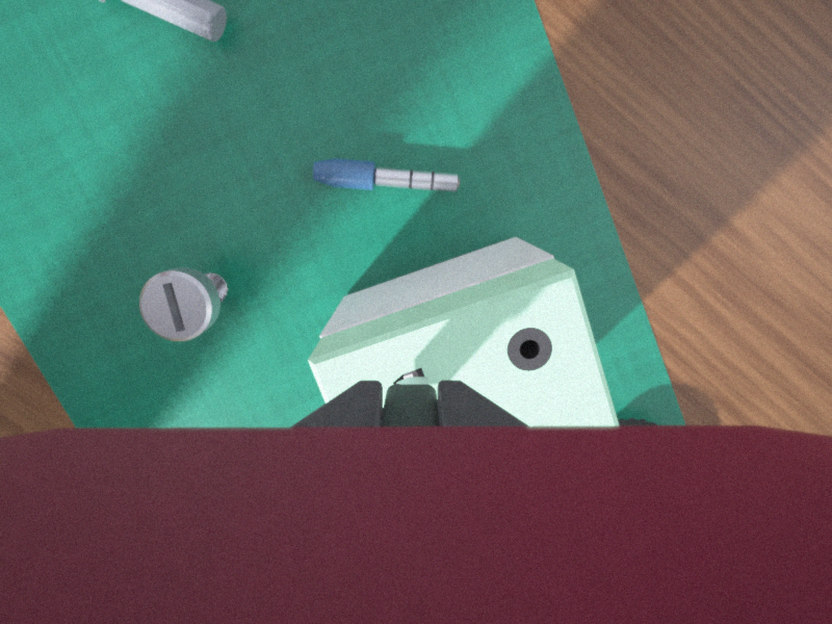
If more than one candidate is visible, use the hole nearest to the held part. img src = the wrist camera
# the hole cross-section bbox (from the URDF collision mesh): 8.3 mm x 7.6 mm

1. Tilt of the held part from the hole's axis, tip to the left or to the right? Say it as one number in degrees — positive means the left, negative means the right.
-1
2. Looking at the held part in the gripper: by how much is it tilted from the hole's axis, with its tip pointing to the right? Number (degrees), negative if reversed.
1
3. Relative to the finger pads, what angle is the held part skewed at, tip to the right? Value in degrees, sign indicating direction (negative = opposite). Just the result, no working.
1
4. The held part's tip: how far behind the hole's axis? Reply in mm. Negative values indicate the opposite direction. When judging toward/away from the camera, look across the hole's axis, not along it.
0.0
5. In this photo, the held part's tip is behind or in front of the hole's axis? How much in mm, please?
0.0 mm
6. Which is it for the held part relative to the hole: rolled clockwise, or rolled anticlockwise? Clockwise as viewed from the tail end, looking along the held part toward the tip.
Clockwise
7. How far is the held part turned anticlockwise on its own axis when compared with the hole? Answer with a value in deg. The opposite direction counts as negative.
-19
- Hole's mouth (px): [412, 388]
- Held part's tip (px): [412, 393]
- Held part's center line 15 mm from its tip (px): [411, 416]
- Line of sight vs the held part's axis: 19 degrees
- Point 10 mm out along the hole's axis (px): [412, 404]
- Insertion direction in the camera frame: [0.00, -0.22, 0.98]
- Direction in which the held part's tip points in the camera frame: [0.01, -0.18, 0.98]
